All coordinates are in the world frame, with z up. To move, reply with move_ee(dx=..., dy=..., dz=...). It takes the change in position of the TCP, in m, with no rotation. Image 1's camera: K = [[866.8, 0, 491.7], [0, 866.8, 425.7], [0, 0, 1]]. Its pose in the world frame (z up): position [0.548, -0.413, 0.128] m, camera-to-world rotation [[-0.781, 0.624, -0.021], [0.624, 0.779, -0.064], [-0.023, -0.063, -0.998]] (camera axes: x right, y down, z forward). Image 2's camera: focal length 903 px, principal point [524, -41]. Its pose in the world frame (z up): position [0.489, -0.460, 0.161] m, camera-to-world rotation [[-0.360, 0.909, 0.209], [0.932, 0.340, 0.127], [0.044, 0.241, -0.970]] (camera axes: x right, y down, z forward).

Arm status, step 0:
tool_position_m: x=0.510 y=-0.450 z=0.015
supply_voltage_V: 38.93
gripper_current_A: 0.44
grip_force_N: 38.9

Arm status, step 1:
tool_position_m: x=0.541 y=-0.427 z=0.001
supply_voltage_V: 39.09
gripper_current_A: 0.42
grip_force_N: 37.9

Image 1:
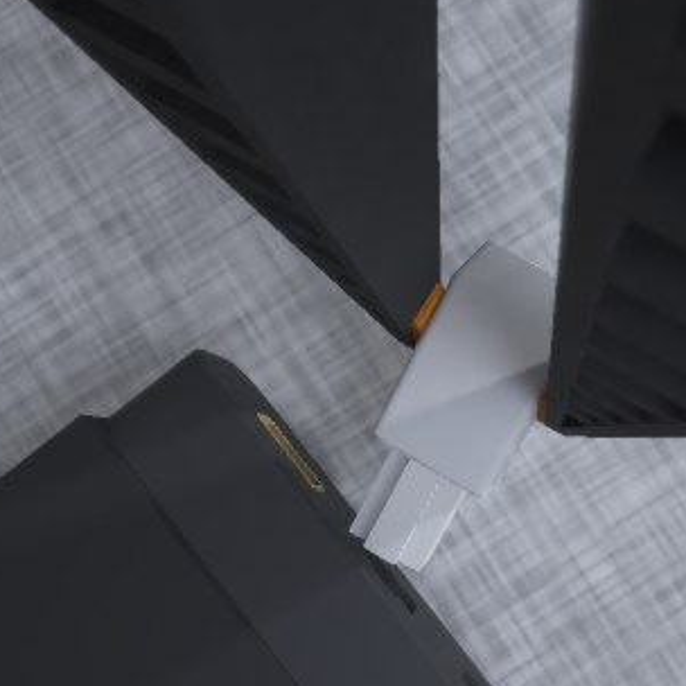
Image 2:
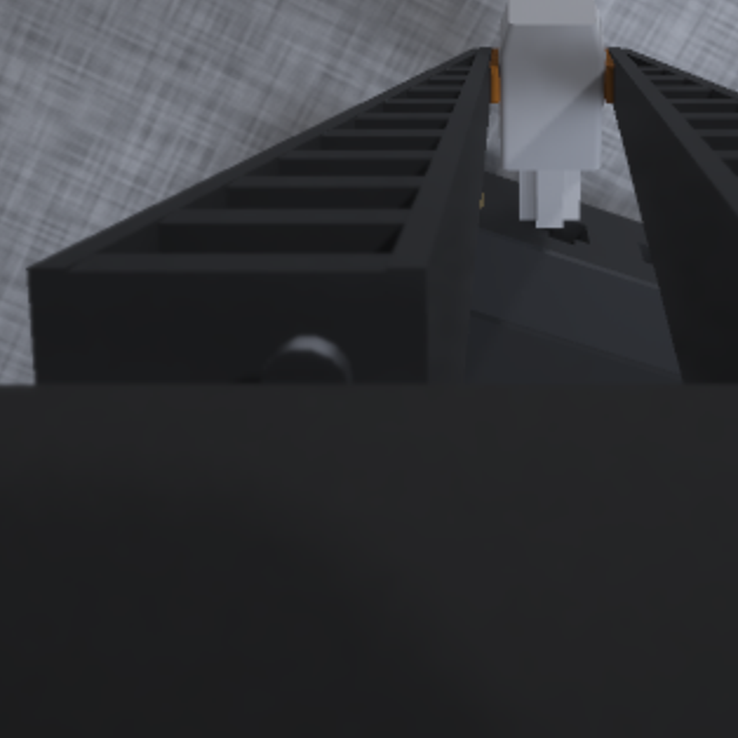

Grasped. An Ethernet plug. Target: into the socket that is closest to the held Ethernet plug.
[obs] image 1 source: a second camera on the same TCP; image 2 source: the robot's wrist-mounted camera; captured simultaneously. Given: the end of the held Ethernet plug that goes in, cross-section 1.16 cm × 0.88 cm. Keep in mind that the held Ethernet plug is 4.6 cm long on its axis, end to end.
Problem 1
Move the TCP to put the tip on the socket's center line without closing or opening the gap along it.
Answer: move_ee(dx=0.000, dy=0.004, dz=0.000)
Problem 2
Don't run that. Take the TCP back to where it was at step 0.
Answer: move_ee(dx=-0.031, dy=-0.023, dz=0.014)
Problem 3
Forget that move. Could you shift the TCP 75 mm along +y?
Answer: move_ee(dx=0.000, dy=0.075, dz=0.000)
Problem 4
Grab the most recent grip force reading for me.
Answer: 37.9 N
